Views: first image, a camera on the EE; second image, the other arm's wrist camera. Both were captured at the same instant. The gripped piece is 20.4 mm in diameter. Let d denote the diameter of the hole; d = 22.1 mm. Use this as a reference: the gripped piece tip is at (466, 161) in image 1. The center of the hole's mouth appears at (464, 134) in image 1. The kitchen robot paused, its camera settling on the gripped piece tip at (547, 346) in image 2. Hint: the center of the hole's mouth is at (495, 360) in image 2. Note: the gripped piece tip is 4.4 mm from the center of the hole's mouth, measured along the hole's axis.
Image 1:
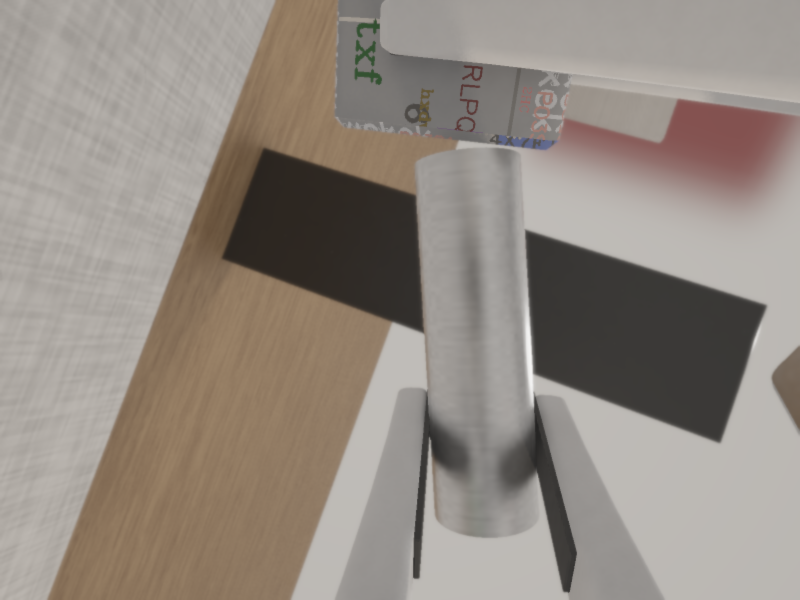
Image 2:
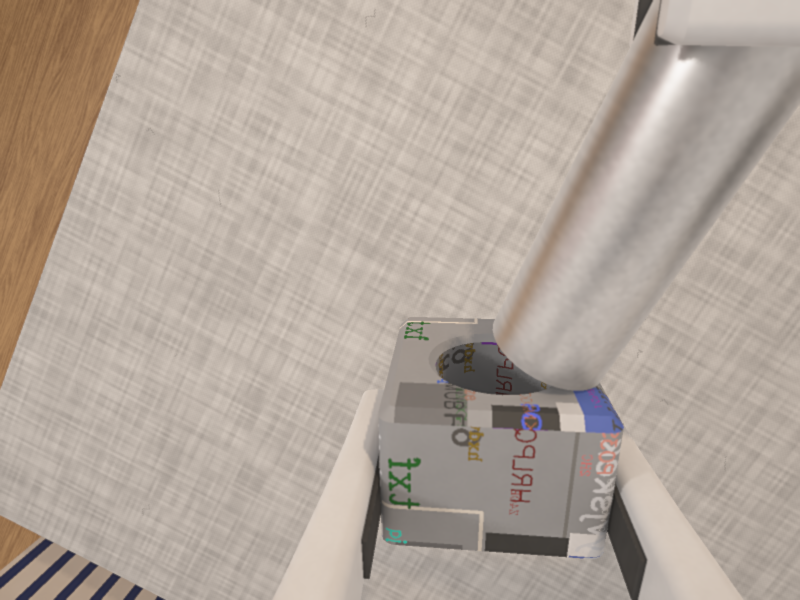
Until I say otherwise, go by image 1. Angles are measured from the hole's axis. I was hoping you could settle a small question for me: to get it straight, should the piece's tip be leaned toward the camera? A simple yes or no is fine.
Yes
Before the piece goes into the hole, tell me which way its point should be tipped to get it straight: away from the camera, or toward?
Toward
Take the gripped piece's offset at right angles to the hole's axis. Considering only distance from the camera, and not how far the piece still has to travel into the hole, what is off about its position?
It is too close to the camera
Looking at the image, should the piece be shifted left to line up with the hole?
Yes
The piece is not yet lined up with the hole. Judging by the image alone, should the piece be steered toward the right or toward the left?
Toward the left
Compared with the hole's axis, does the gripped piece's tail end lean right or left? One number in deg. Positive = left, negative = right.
-11
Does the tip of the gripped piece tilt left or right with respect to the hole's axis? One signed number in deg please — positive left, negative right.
11
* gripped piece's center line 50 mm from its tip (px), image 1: (480, 417)
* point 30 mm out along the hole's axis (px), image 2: (505, 195)
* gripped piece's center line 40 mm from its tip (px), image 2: (682, 122)
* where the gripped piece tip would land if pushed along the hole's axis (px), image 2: (545, 369)
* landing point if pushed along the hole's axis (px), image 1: (470, 138)
